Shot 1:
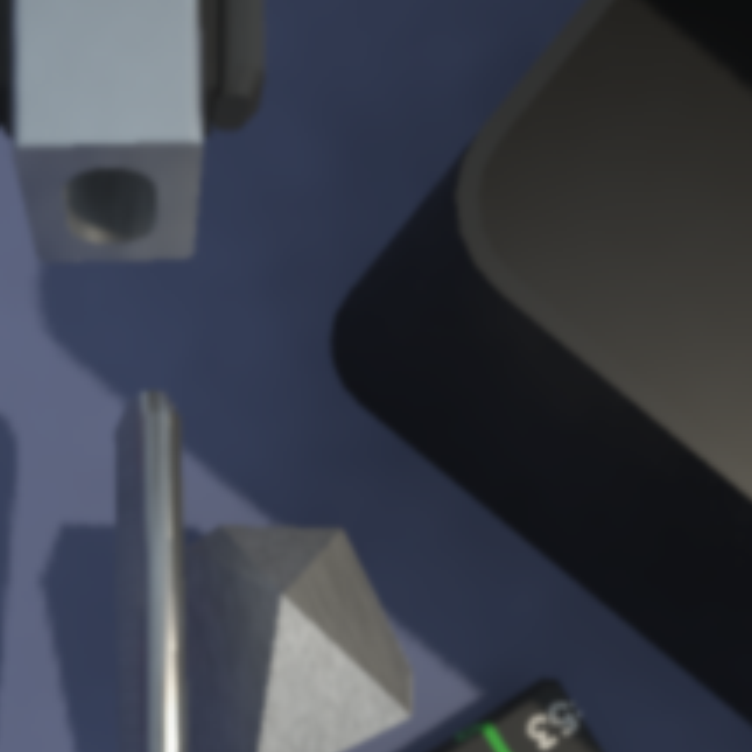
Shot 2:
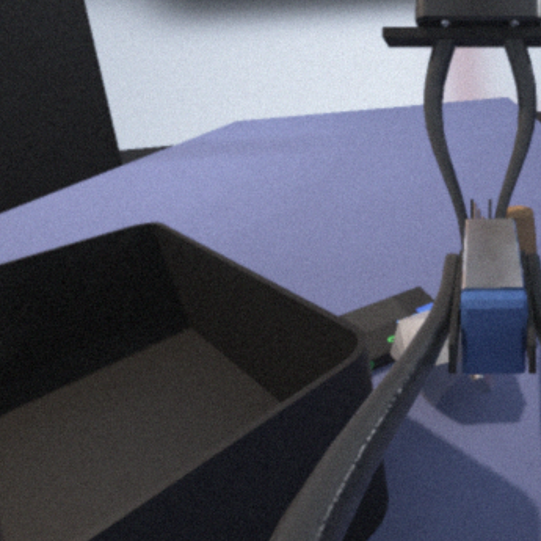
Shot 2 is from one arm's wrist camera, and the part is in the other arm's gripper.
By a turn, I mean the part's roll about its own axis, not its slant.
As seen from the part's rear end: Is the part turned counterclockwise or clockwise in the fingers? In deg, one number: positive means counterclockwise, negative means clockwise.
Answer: -28
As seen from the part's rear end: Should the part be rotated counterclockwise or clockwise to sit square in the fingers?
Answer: Counterclockwise
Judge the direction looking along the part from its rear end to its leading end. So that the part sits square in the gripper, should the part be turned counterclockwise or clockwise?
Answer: Counterclockwise
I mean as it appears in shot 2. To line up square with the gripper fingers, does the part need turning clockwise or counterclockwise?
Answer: Clockwise
